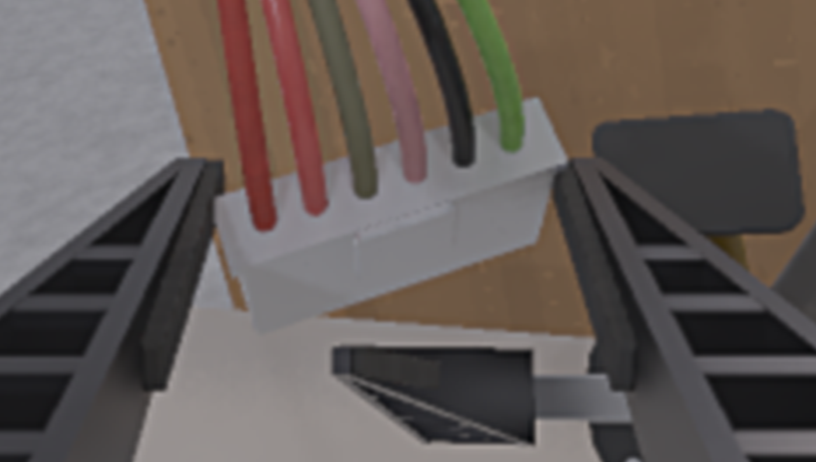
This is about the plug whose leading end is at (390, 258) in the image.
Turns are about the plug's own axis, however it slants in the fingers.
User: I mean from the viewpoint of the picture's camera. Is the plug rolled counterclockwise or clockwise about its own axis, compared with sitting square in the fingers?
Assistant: counterclockwise

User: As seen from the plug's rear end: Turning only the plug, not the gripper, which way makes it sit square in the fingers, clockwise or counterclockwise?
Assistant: clockwise
